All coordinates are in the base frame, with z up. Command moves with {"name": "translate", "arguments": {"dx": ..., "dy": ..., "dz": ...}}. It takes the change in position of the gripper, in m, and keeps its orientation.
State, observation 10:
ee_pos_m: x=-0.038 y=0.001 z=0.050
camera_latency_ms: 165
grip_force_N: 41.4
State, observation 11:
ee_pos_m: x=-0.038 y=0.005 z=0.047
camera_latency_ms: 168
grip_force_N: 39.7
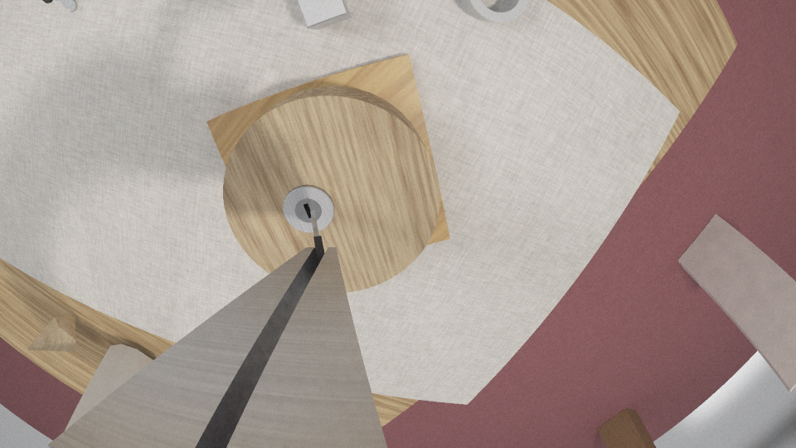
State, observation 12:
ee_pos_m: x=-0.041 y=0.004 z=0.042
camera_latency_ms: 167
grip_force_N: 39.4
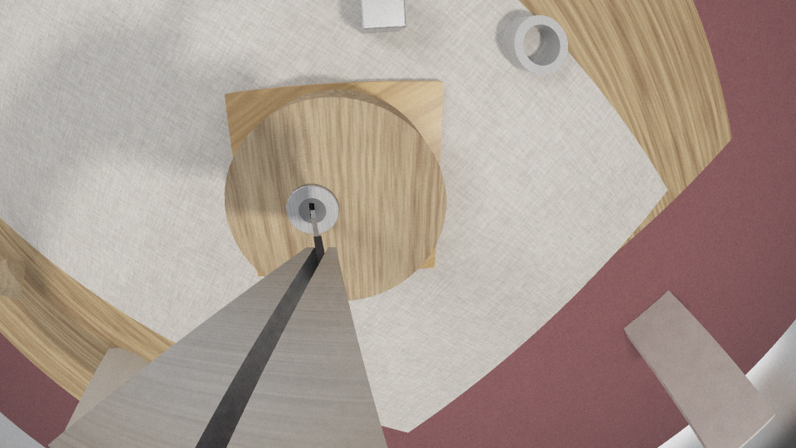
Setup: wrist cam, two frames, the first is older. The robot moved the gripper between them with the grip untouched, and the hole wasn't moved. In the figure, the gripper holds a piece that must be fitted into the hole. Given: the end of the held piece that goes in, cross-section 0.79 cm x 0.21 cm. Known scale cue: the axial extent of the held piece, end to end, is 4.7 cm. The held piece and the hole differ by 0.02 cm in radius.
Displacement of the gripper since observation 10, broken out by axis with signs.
x=-0.003 y=0.003 z=-0.008
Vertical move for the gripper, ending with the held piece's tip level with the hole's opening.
{"name": "translate", "arguments": {"dx": 0.000, "dy": 0.000, "dz": -0.004}}
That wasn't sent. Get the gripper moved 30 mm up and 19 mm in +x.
{"name": "translate", "arguments": {"dx": 0.019, "dy": 0.000, "dz": 0.030}}
